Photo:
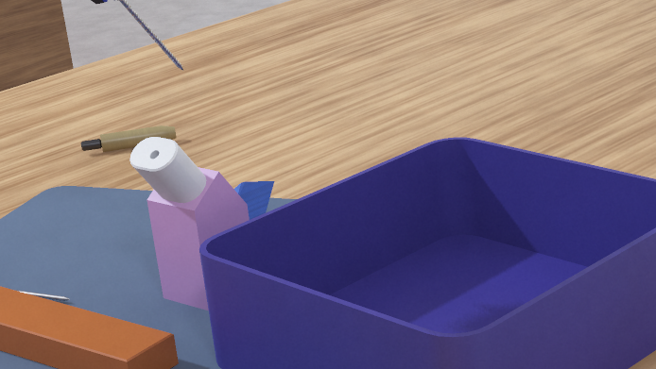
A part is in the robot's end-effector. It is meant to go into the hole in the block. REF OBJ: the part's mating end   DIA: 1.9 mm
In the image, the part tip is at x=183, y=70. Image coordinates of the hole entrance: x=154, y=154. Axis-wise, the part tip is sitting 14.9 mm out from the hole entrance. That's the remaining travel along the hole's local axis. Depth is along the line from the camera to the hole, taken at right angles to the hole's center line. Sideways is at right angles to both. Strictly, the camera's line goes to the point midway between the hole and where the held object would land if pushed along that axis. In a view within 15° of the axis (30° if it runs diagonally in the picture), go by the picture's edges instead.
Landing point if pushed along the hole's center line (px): x=202, y=93
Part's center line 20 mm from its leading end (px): x=154, y=37
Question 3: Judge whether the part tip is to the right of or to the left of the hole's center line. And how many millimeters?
Right, 30.7 mm
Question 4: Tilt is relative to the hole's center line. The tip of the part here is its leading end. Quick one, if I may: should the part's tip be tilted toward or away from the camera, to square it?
Away
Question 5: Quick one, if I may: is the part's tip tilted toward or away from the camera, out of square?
Toward
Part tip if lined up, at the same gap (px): x=134, y=131
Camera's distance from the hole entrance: 59.1 cm
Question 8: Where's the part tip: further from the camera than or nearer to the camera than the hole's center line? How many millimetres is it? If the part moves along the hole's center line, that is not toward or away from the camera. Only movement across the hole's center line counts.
Further, 10.4 mm
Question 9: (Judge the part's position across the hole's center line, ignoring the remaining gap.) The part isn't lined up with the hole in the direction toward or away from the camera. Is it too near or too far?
Too far
